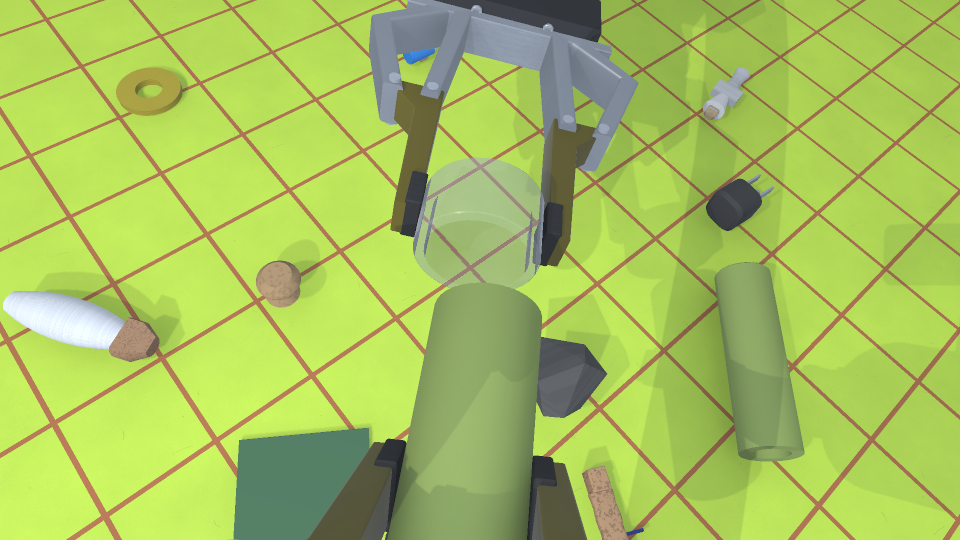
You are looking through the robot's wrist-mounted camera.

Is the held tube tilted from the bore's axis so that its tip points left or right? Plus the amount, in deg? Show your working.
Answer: Tip at [487, 315]
50 mm back along its center line: [466, 471]
If it were straight, that would be at [468, 471]
The difference has a component of 1.9 px left
At about 3.78 px/mm, that's 1.9 / 3.78 = 0.5 mm
Its tail end leans asin(0.5 / 50) = 1° that way, so its tip points right
=> 1° right

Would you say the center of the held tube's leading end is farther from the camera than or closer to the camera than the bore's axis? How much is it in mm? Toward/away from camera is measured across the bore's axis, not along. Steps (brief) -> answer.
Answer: Tip at [487, 315], bore at [476, 256]
Gap along the axis ≈ 22.8 mm
Pushed straight in, it lands at [494, 260]
Its miss has a component of 0.8 px farther from the camera
Scale that way ≈ 1.88 px/mm
Offset = 0.8 / 1.88 = 0.4 mm
=> 0.4 mm farther

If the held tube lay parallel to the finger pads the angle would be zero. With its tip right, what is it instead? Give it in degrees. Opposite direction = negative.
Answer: 1
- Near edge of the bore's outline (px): [480, 221]
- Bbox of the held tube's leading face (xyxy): [434, 282, 541, 344]
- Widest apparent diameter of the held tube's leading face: 108 px
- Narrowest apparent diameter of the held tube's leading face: 61 px
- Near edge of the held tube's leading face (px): [492, 283]
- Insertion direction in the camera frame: [0.11, -0.78, 0.62]
